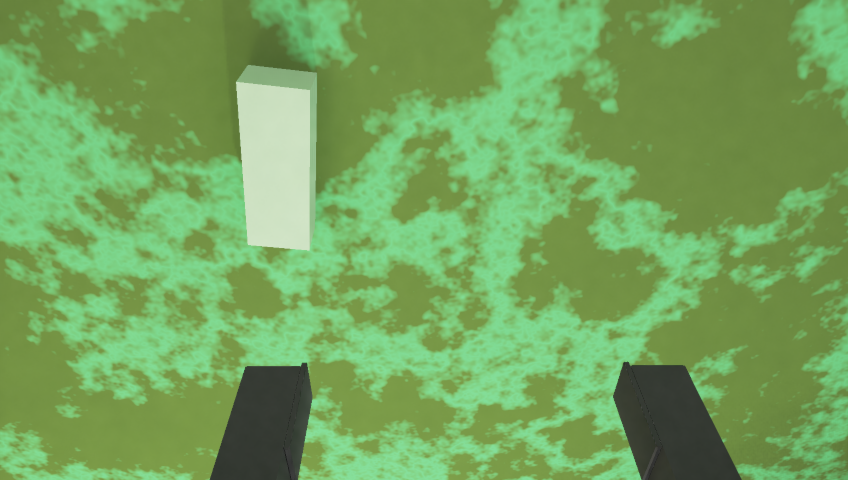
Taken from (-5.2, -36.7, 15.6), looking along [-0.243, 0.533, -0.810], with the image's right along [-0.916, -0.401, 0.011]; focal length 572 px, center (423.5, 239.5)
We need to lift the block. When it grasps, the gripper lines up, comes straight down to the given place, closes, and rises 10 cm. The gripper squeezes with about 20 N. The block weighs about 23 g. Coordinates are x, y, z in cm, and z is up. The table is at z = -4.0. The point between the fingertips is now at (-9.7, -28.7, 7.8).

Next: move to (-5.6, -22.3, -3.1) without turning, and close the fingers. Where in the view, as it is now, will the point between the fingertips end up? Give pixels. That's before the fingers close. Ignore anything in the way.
(284, 237)

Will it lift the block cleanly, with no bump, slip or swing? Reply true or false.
true
